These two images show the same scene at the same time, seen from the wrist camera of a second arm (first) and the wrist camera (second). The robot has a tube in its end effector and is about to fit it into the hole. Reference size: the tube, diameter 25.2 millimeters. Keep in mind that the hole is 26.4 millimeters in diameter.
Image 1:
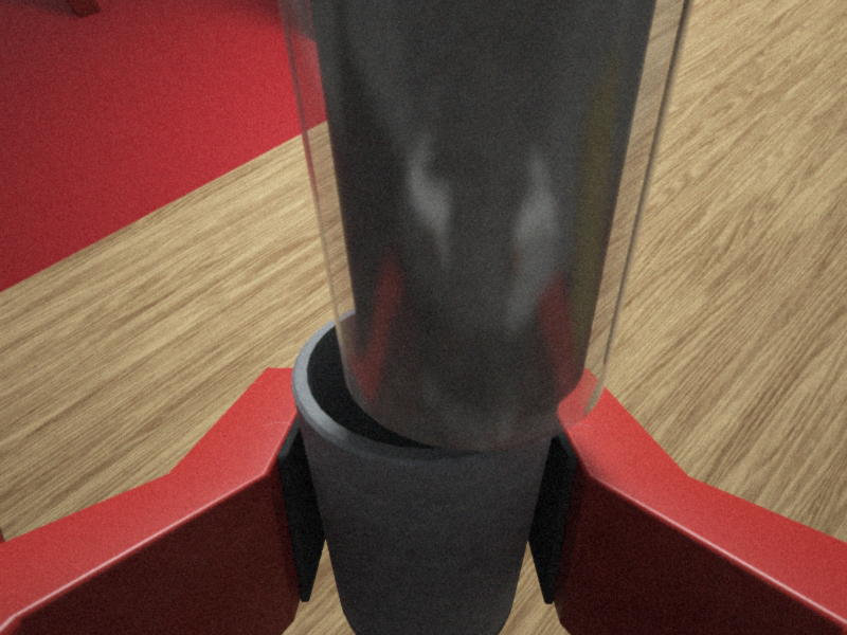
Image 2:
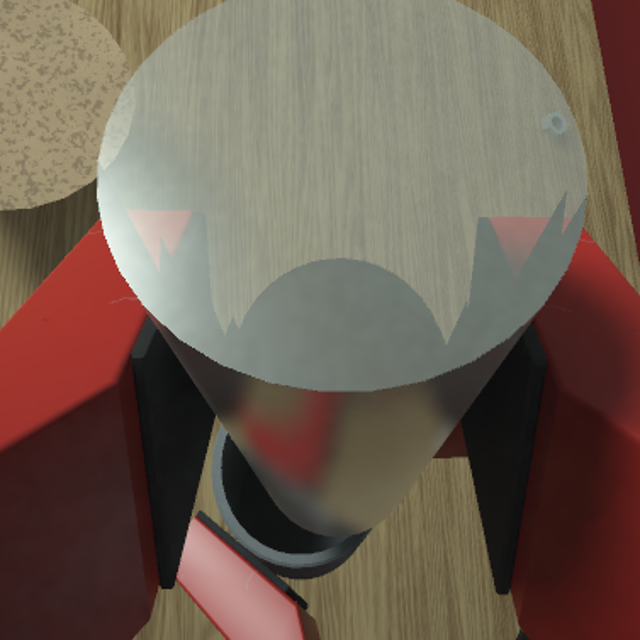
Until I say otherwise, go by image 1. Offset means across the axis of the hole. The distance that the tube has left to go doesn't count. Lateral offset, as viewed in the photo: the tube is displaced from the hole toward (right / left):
Right
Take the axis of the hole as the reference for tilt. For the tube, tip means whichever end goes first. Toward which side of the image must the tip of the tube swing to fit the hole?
Left
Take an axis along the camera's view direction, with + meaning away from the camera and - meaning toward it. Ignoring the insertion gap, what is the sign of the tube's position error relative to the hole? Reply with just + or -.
-
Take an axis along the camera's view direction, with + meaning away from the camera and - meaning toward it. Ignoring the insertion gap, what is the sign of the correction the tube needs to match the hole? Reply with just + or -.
+
